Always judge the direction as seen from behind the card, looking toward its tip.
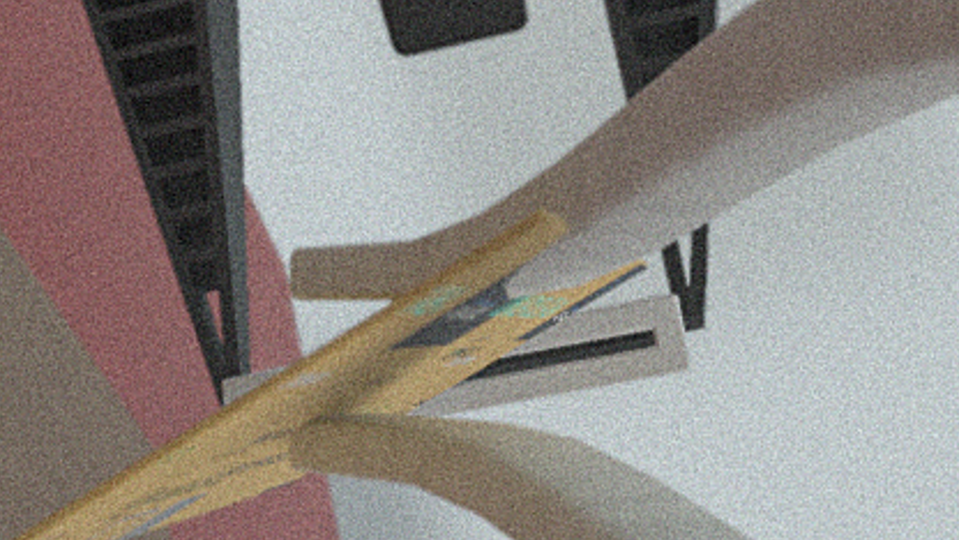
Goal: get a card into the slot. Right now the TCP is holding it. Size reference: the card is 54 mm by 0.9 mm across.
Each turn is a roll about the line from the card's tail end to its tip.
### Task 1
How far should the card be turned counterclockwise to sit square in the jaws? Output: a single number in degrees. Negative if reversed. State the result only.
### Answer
-31.0
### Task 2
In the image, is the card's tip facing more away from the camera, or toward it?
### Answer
away
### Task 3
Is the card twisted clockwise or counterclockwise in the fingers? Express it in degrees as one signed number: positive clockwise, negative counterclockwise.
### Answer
-31.0
